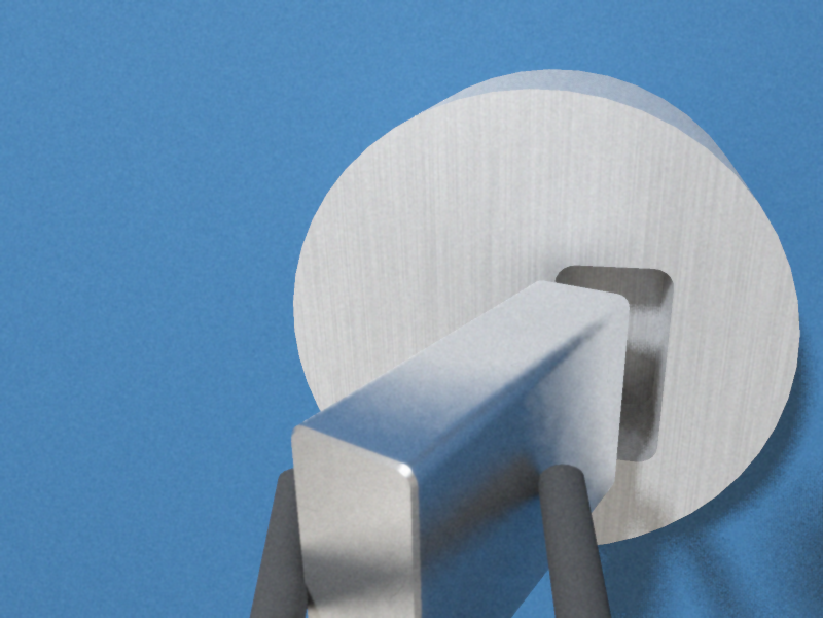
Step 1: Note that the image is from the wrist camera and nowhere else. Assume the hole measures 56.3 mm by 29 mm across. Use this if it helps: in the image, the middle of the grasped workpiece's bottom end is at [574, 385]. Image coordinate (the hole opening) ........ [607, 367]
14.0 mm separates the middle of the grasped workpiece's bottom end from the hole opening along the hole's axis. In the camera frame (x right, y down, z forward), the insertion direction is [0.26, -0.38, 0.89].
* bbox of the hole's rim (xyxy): [548, 264, 676, 464]
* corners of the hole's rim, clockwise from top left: [555, 264], [676, 269], [655, 464], [548, 452]
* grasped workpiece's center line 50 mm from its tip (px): [470, 481]
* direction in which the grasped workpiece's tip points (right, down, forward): [0.58, -0.30, 0.76]
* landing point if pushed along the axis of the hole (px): [577, 360]
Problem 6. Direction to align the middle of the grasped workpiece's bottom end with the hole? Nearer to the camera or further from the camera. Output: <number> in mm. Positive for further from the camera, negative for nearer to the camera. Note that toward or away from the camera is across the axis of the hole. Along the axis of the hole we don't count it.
1.5
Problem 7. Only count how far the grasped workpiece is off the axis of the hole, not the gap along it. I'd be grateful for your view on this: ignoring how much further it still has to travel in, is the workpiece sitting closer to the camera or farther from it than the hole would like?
closer
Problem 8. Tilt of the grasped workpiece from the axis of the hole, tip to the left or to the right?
right
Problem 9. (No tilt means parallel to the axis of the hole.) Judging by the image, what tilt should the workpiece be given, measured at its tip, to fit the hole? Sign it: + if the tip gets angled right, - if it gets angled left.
-21°
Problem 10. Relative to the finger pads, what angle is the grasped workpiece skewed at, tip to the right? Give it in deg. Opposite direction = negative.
33
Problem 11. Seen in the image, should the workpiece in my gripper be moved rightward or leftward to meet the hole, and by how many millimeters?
Rightward, 7.8 mm
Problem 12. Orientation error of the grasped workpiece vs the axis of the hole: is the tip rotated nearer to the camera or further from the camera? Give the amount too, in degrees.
further, 2°
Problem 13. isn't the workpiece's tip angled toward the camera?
no
